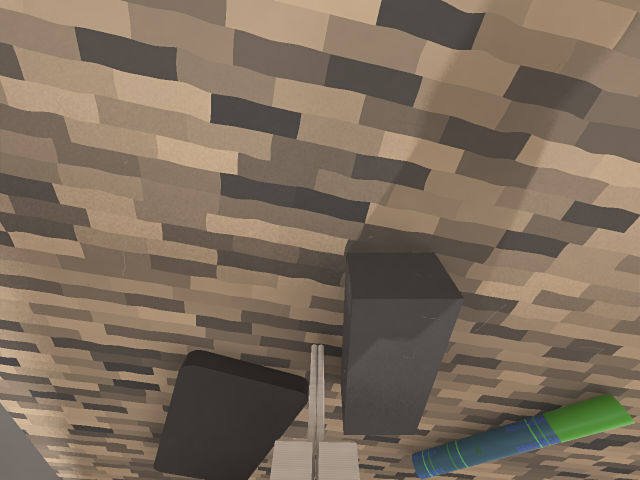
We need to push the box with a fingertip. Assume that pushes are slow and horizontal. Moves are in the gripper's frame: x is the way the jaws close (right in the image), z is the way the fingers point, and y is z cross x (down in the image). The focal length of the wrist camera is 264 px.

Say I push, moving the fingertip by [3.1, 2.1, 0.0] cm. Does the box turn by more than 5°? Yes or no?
Yes

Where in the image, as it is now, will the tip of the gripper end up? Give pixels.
[373, 379]

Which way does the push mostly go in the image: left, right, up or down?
right
